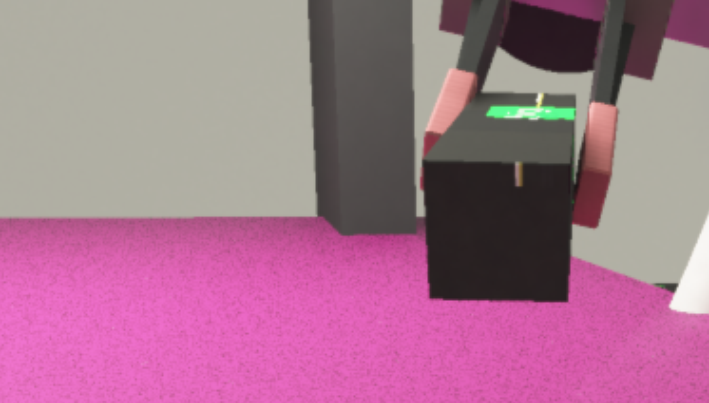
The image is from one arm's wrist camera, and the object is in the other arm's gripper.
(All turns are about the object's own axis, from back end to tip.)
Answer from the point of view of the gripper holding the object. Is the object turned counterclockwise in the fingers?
no
